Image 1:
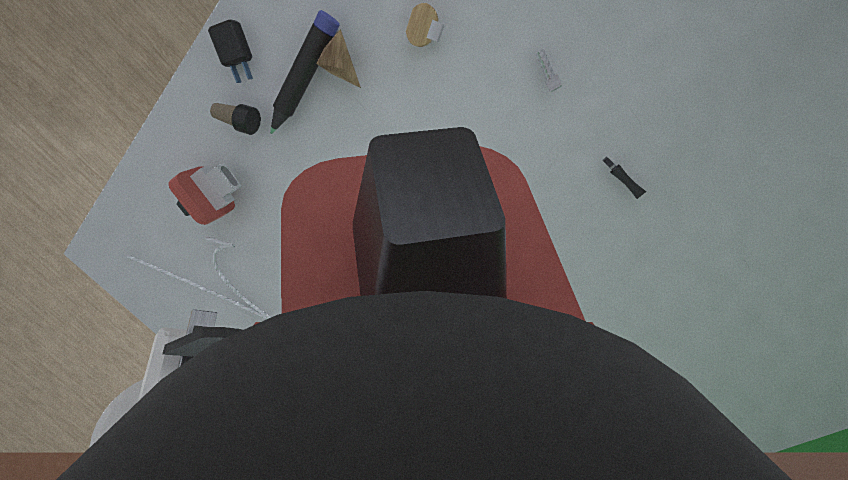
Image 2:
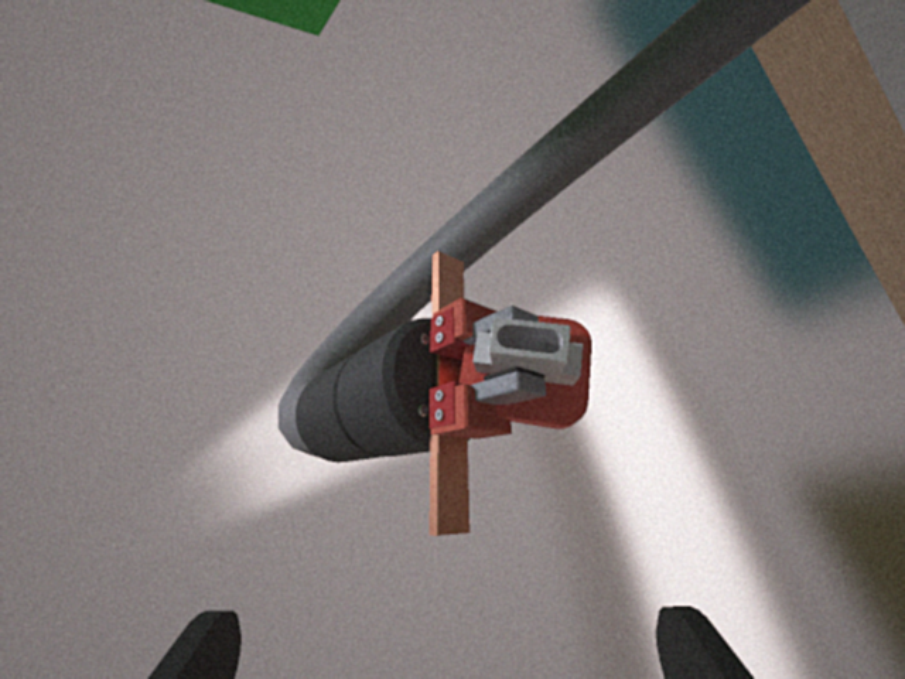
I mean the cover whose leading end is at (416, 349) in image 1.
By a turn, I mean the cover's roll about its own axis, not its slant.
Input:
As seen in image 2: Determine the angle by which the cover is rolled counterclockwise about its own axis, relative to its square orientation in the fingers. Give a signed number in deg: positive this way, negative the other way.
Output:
-11

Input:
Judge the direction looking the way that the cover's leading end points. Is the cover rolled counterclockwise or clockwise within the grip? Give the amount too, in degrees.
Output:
counterclockwise, 11°
